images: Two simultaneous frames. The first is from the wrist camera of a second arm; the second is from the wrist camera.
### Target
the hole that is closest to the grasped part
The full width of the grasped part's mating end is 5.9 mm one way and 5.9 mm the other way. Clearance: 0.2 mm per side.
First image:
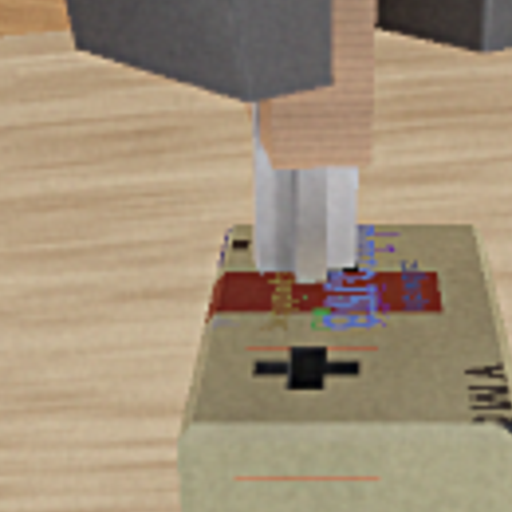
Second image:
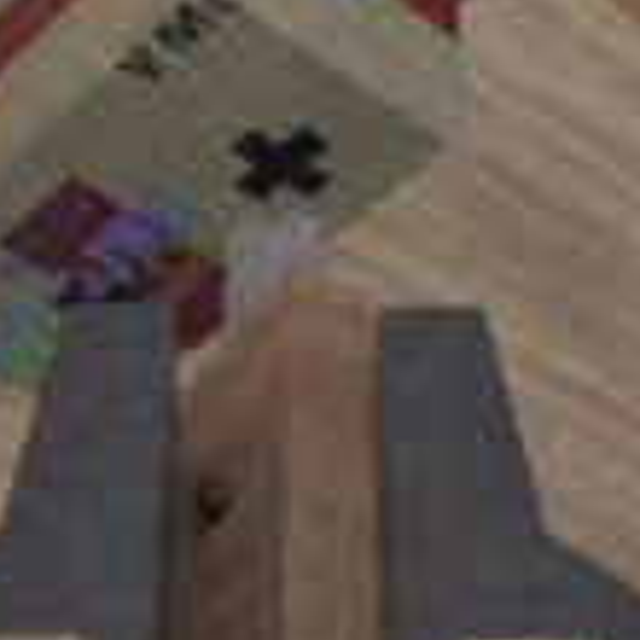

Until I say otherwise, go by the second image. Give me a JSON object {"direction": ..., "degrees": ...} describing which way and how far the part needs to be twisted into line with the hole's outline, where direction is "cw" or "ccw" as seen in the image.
{"direction": "cw", "degrees": 10.4}

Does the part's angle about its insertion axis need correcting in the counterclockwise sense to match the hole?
No.

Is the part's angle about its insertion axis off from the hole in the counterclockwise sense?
Yes.

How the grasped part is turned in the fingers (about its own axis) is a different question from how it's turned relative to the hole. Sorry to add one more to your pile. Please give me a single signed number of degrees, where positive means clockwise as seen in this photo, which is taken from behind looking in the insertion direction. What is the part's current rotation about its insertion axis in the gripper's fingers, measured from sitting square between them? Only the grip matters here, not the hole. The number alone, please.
29.8

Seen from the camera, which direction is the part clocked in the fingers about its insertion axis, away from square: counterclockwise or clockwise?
clockwise

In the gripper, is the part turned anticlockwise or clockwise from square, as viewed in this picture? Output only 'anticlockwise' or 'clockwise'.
clockwise
